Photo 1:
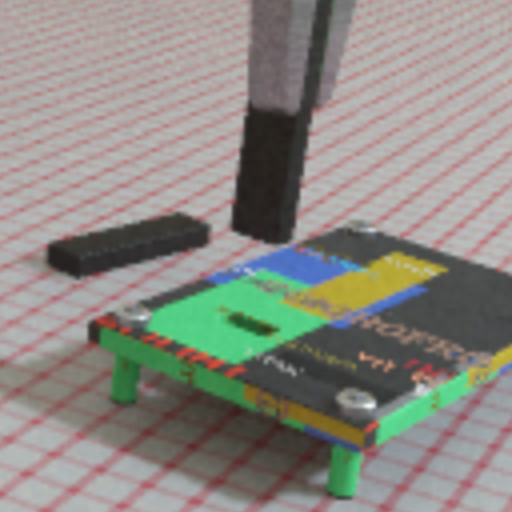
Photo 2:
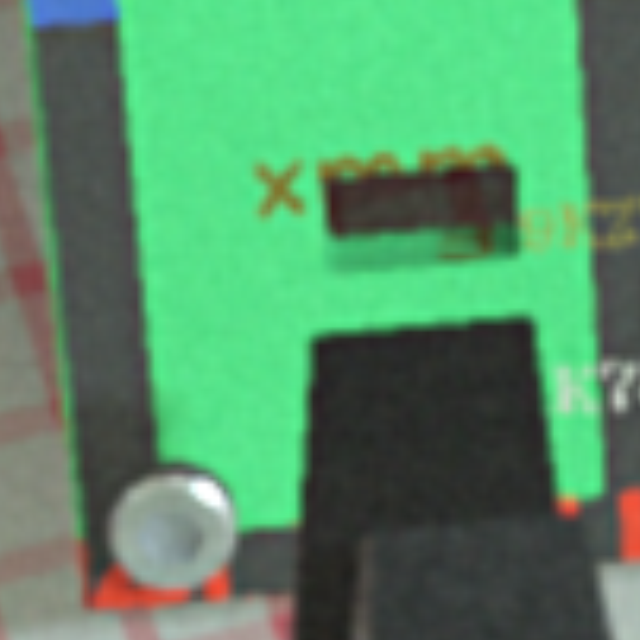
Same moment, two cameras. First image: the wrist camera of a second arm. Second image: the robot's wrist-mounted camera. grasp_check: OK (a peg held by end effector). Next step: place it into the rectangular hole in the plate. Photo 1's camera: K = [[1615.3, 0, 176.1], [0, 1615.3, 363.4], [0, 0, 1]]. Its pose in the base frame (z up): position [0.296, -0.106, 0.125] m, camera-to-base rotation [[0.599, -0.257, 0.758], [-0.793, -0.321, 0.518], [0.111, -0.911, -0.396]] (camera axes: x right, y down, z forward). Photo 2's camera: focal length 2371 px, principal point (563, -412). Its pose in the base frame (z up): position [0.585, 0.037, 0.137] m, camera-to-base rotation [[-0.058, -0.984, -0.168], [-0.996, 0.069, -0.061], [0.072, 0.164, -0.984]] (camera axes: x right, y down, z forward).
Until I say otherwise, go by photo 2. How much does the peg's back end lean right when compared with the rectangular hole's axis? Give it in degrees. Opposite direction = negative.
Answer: 0.2
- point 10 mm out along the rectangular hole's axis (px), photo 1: (255, 273)
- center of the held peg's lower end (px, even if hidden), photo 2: (426, 372)
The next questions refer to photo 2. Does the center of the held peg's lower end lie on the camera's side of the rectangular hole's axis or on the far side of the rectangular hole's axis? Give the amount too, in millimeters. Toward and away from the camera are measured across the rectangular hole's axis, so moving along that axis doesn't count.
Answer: 0.0 mm
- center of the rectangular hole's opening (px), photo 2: (420, 218)
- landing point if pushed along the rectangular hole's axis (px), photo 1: (248, 324)
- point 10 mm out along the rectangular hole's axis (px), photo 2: (423, 303)
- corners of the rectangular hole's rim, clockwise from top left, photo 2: (315, 176), (517, 159), (524, 259), (323, 276)
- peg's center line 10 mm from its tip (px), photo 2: (430, 485)
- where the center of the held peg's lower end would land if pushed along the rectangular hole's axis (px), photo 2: (421, 218)
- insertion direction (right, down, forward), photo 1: [-0.11, 0.91, 0.40]
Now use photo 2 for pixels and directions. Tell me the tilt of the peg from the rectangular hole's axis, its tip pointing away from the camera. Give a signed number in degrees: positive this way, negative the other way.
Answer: 0.4
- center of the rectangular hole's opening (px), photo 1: (248, 324)
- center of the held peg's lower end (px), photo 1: (260, 237)
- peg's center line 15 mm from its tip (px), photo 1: (272, 156)
